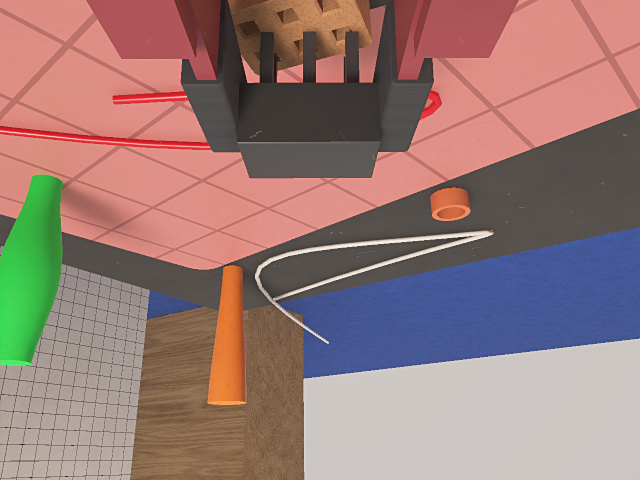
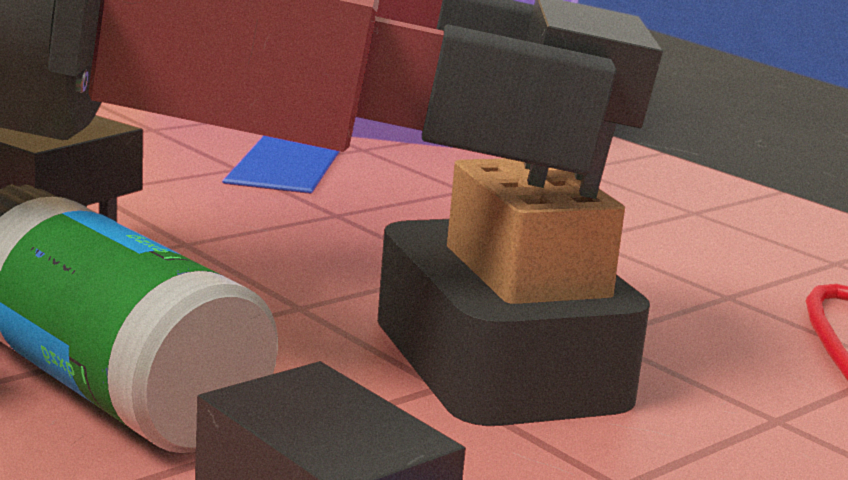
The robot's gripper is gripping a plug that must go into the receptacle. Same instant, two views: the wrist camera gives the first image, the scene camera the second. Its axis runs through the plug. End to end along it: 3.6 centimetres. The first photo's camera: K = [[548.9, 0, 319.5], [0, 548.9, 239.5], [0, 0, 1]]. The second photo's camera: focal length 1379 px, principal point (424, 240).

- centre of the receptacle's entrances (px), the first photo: (296, 32)
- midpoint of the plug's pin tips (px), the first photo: (309, 48)
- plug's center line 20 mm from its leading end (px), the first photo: (309, 109)
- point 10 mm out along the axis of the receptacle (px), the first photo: (296, 60)
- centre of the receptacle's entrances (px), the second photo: (537, 182)
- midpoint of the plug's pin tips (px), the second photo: (557, 173)
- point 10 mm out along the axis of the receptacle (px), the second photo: (541, 140)
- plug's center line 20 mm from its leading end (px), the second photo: (578, 91)
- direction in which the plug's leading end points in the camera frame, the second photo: [-0.21, 0.92, 0.34]
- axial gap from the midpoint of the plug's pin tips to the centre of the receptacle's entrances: 0.0014 m
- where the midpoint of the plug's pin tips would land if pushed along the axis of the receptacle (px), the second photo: (556, 179)
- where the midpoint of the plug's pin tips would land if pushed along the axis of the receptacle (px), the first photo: (309, 44)

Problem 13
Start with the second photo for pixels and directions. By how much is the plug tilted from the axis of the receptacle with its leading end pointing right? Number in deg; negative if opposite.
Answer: -7

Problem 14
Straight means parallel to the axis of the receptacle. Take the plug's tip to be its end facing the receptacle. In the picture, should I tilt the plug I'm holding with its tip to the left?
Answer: No

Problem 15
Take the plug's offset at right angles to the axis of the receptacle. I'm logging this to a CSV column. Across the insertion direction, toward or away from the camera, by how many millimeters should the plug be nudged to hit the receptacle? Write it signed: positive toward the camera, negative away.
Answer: 4.4

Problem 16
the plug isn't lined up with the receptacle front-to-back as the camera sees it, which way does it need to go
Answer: forward, toward the camera

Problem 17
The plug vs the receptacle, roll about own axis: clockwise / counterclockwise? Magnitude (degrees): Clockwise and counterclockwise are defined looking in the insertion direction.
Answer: 21° clockwise
